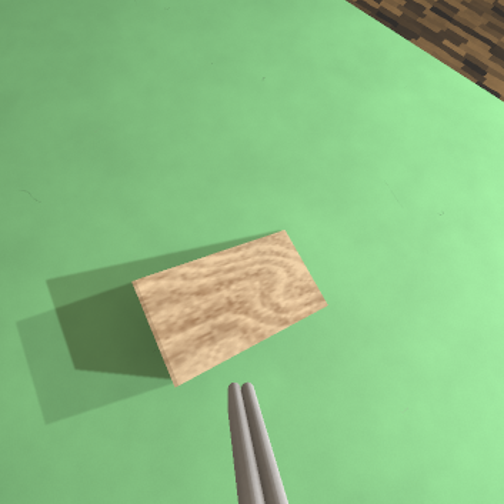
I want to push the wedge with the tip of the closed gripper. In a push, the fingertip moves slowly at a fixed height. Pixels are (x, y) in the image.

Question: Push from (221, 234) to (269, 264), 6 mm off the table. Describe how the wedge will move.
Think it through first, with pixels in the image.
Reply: In the image, it goes mostly right.
The center of mass is at (215, 308).
The push's line passes above the center of mass.
Pushing right, above the center of mass, turns it clockwise.
Answer: It slides, and turns clockwise by about 25° (seen from above).
